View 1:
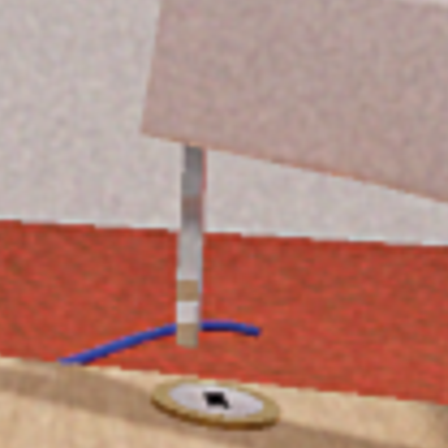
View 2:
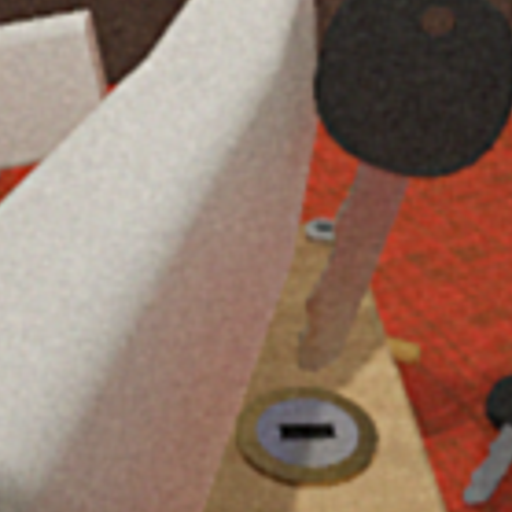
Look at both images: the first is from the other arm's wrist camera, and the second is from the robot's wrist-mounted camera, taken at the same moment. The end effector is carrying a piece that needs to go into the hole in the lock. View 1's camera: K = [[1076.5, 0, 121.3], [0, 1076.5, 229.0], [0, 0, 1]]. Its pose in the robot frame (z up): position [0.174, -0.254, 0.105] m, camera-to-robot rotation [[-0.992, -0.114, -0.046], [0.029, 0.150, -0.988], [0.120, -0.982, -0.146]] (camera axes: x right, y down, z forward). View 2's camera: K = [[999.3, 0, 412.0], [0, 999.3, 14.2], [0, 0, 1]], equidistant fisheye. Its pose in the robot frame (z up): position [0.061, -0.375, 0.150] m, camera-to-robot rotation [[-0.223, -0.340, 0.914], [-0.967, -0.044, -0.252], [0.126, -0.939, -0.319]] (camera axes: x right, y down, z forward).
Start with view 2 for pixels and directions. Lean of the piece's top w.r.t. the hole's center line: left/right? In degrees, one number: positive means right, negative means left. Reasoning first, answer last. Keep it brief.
Bottom at [306, 364]
30 mm back along its center line: [387, 153]
If it were straight, that would be at [327, 152]
The difference has a component of 60.8 px right
At about 8.98 px/mm, that's 60.8 / 8.98 = 6.8 mm
Its top leans asin(6.8 / 30) = 13° that way, so its bottom points left
So: 13
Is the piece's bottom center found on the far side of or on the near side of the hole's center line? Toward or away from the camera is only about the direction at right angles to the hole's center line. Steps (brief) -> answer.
View 2: bottom at [306, 364], hole at [307, 431]
View 1: bottom at [186, 345], hole at [216, 399]
Let g be the gap along the axis, d the offset away from view 2's camera, and s the offset to the right in view 2
s ≈ -0.9 mm
In view 2 it looks 8.4 mm out along the axis: 0.73 g + 0.68 d = 8.4
In view 1 it looks -4.9 mm across the axis (right is positive): -1.0 d + 0.04 s = -4.9
Solving: g = 7.0 mm, d = 4.9 mm
So: Far side
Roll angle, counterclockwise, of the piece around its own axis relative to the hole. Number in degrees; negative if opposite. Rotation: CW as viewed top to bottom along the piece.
-13
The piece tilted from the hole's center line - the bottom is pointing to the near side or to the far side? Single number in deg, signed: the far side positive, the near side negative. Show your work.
If it were straight, the piece would be seen about 51° from end-on
It's seen about 58° from end-on
Its top leans 58 - 51 = 7° to the far side, so its bottom points to the near side
So: -7
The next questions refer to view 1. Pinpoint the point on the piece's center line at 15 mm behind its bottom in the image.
[191, 234]
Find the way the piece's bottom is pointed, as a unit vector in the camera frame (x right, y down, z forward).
[-0.05, 0.99, -0.10]
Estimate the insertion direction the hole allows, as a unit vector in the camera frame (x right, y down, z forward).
[-0.12, 0.98, 0.15]
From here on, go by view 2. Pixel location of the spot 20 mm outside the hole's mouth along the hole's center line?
[319, 304]
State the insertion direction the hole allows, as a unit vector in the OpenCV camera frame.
[-0.13, 0.94, 0.32]
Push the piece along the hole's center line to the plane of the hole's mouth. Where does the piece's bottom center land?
[302, 405]
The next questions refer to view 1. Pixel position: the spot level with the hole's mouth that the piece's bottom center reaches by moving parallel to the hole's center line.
[179, 395]
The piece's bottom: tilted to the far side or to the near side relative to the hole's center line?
Near side
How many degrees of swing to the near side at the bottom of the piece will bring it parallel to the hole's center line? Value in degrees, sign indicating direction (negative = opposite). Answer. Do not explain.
-13
